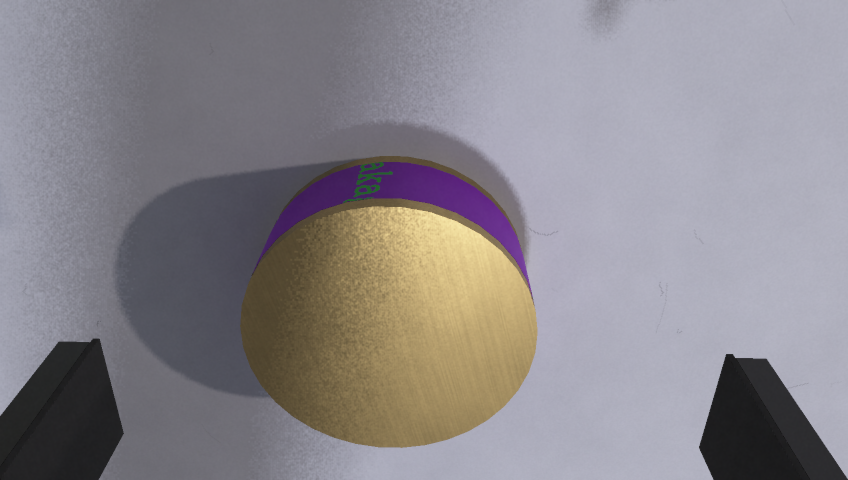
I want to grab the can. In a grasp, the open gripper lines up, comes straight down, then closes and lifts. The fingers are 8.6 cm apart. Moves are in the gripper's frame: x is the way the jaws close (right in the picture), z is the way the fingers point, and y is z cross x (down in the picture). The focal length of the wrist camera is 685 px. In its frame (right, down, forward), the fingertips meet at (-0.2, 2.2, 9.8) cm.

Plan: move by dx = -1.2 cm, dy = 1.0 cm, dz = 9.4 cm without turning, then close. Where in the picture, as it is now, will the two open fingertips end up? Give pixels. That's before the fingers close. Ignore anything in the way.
(220, 181) and (537, 188)

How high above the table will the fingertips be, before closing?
2.4 cm

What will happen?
A finger catches its edge, and pushes it aside.
